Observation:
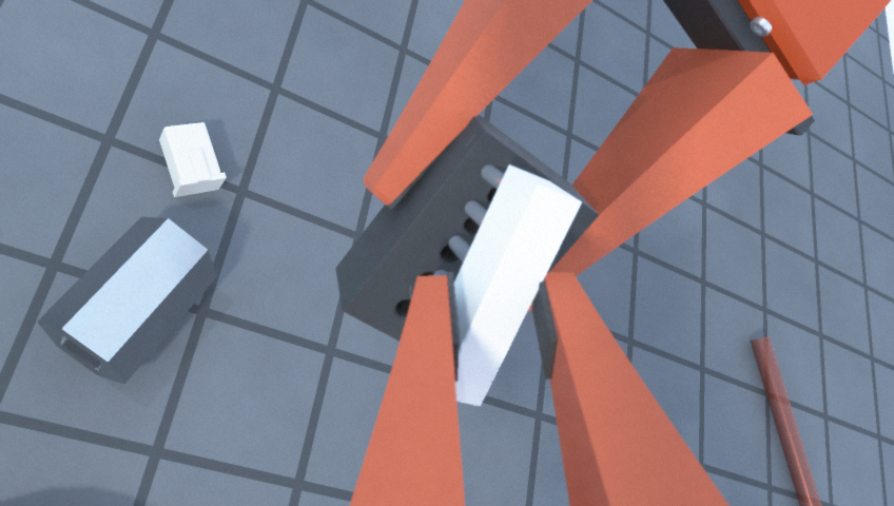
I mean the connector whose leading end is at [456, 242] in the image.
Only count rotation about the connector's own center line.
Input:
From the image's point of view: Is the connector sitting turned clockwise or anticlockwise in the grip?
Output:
Clockwise
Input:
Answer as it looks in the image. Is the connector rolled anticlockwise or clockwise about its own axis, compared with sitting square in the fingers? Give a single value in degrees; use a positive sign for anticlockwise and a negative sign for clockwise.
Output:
-26
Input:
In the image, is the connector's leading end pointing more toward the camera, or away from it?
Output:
Away
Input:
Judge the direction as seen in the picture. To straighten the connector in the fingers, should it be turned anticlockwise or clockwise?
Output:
Anticlockwise
